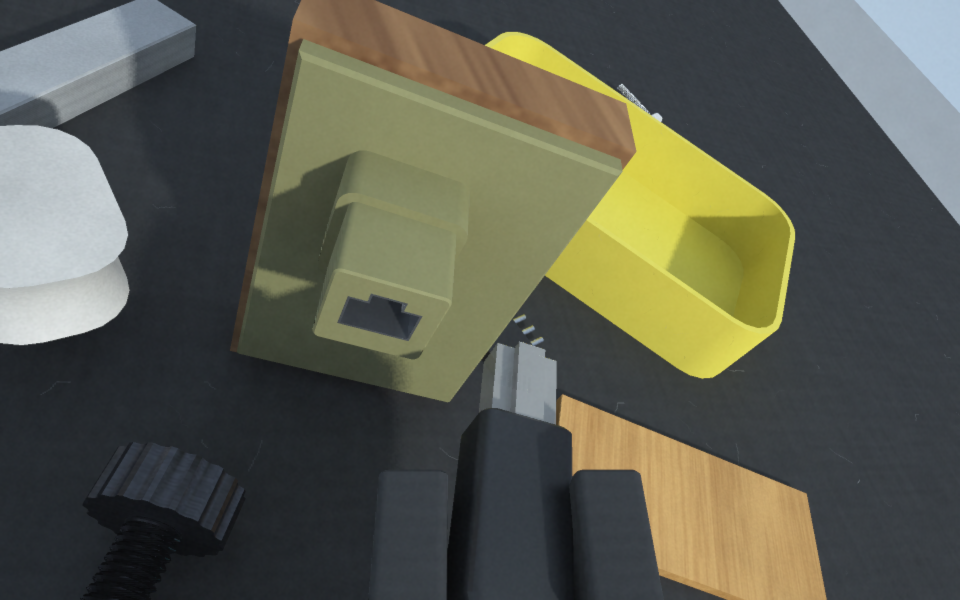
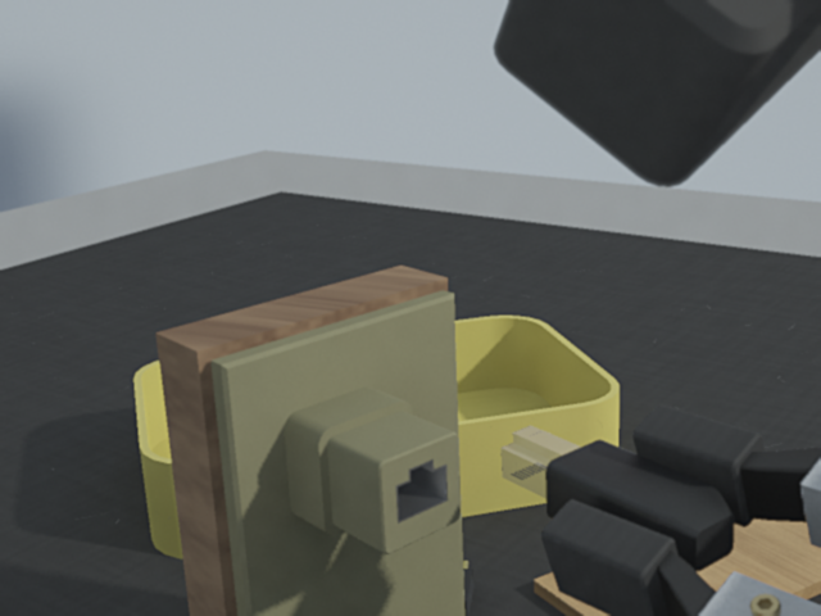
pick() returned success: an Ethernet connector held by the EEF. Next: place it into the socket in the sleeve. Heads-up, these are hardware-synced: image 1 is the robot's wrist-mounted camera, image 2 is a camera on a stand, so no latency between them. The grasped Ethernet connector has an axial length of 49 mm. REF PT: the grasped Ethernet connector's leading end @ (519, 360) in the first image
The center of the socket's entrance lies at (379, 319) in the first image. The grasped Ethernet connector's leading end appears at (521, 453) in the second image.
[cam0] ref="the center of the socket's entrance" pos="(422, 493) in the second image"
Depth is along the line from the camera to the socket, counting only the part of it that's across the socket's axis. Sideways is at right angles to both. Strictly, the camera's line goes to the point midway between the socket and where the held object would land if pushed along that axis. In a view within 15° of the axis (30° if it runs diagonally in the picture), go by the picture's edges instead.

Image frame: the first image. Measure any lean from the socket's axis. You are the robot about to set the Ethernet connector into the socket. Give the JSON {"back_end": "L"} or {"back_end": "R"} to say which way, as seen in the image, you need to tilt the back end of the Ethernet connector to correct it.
{"back_end": "R"}
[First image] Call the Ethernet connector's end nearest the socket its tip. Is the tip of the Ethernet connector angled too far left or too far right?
Too far right
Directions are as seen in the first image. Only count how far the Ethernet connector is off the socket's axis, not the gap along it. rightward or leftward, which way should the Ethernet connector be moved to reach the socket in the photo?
leftward
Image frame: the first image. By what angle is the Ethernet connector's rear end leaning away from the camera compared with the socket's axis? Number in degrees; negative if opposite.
-1
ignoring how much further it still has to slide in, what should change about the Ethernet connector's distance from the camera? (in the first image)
make it closer
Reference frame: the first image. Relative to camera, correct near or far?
Near
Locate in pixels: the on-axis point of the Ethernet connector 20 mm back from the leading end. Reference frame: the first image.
(514, 460)
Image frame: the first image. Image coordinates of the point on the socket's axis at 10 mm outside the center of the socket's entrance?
(371, 368)
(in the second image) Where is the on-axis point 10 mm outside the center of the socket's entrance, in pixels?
(458, 510)
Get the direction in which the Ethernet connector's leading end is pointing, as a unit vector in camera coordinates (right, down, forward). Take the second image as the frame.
[-0.60, -0.22, 0.77]
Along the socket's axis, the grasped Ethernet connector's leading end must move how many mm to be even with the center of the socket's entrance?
1 mm
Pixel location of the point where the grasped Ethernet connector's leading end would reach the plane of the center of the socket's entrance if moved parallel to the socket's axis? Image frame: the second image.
(520, 452)
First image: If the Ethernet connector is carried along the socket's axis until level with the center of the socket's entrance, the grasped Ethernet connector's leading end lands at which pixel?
(519, 358)
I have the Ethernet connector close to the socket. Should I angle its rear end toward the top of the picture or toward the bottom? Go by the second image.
Top
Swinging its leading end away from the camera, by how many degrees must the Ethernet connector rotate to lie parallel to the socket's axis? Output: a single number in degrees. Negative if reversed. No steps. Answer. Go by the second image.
-3
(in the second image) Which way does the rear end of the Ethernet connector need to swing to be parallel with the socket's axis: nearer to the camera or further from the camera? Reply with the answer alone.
further
